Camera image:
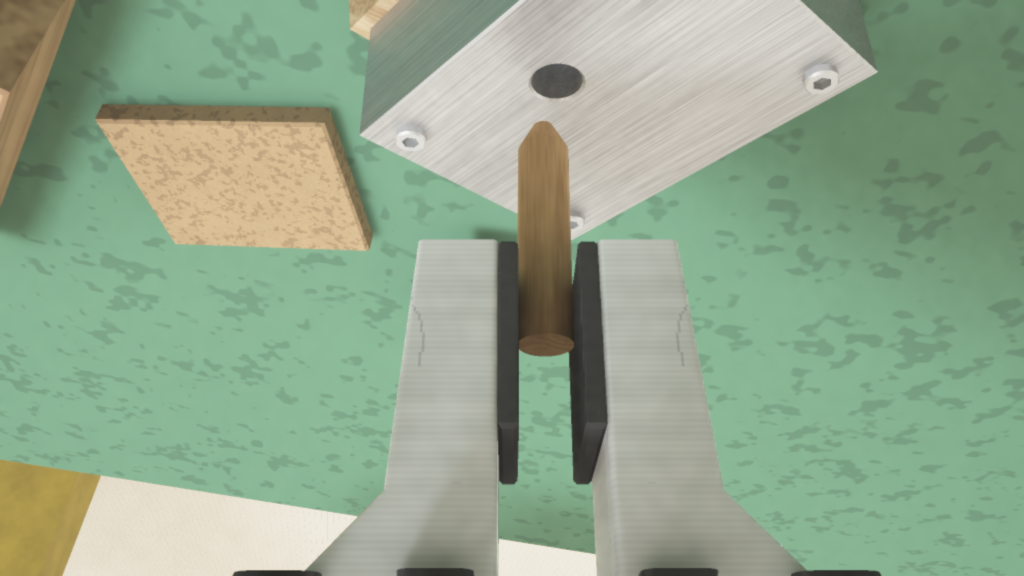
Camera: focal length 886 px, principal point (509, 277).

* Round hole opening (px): (557, 83)
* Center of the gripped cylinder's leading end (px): (542, 127)
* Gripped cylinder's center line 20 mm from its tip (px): (544, 255)
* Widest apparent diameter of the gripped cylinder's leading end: 20 px
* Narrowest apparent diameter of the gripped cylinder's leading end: 12 px
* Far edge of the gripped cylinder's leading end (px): (543, 133)
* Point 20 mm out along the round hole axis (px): (561, 204)
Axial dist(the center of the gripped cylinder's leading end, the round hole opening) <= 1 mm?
No
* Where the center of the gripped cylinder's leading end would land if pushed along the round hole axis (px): (542, 90)
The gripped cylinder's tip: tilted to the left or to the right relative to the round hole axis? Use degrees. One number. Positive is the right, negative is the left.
0
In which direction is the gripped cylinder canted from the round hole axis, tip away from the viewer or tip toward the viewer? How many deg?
1° toward
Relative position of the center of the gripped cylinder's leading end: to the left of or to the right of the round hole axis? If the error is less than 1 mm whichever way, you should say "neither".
Left
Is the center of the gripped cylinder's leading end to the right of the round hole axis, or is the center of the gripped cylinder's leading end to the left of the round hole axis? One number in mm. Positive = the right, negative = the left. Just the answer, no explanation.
-2.1
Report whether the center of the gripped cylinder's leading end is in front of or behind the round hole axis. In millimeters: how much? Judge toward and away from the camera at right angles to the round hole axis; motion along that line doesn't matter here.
1.4 mm behind
